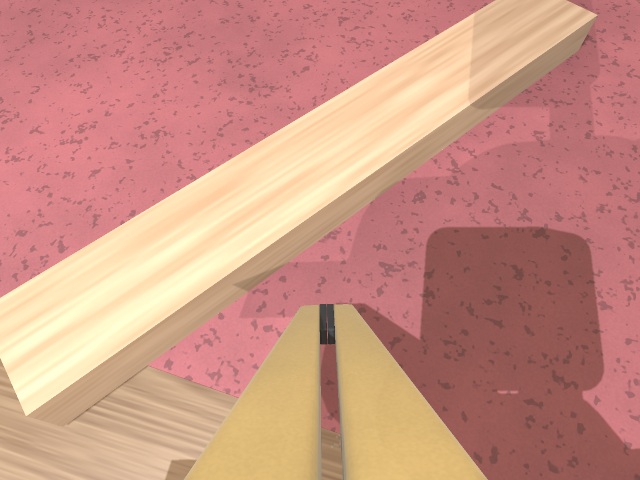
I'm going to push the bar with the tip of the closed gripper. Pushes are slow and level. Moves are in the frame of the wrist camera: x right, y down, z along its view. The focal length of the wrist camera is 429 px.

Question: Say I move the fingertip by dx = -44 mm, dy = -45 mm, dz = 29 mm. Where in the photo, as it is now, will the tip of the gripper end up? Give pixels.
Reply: [206, 176]

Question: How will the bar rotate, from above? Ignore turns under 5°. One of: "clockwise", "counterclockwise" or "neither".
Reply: clockwise
